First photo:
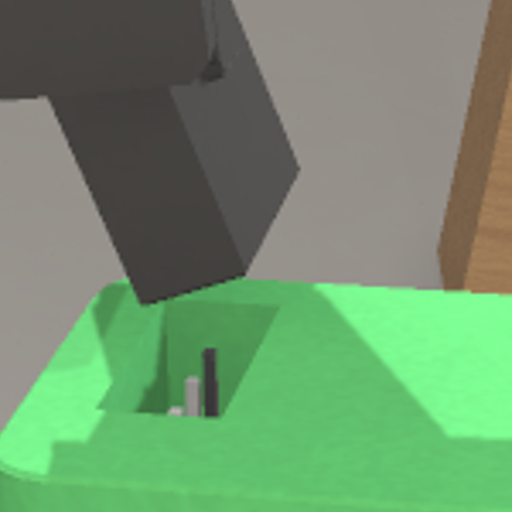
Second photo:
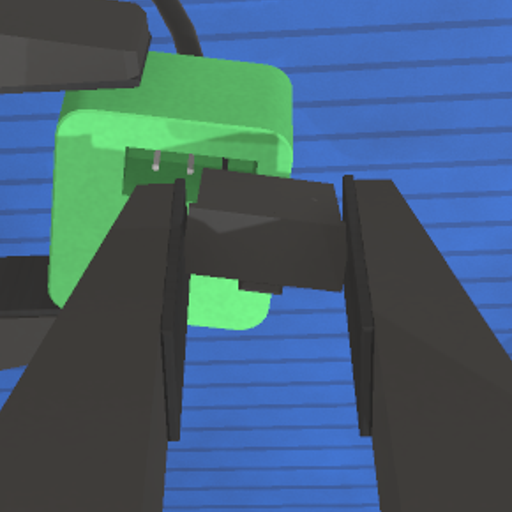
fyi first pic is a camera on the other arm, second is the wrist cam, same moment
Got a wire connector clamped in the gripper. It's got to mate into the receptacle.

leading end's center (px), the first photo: (224, 239)
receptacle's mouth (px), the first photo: (191, 355)
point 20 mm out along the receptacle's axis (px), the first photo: (178, 6)
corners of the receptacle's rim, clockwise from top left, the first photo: (164, 298), (281, 306), (221, 418), (95, 409)
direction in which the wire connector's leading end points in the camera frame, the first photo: [0.37, 0.83, 0.42]
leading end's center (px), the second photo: (264, 202)
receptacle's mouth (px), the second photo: (189, 178)
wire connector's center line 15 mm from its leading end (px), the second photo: (265, 234)
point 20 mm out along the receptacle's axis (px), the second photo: (179, 279)
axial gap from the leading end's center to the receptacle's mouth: 3 mm
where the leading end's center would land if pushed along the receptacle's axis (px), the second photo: (264, 186)
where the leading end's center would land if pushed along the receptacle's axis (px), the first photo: (226, 294)

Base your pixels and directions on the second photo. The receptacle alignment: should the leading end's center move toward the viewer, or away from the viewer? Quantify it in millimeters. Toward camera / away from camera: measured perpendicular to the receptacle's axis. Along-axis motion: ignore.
1 mm toward

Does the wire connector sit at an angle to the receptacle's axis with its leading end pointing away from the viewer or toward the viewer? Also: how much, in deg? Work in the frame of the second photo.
21 degrees away

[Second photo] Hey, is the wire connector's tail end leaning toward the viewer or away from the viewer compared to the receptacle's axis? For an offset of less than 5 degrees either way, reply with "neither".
toward

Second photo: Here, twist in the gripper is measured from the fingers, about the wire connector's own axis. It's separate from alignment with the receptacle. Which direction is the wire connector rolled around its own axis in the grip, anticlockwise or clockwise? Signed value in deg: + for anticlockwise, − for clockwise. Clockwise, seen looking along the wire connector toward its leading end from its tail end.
-9

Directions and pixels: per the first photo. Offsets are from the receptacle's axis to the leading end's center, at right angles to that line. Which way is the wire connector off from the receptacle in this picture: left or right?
right

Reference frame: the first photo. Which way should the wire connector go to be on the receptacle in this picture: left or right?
left
